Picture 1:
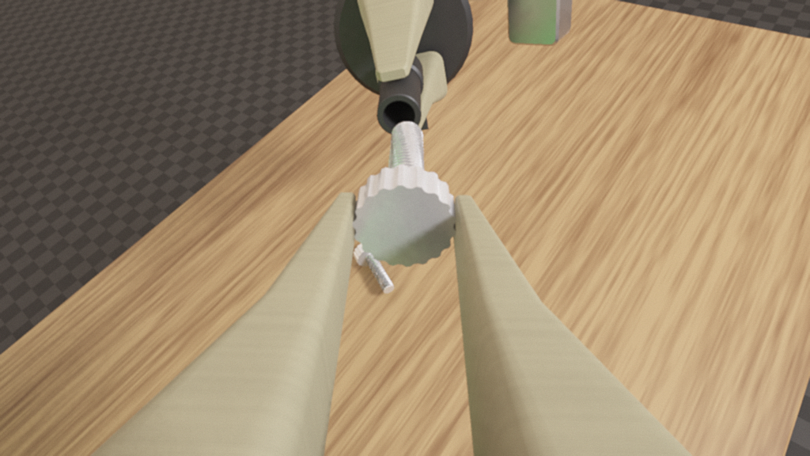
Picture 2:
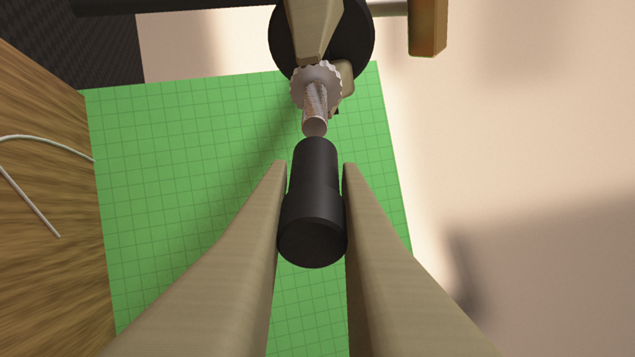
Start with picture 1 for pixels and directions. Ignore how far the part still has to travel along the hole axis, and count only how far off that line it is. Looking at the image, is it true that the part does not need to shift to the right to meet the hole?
Yes
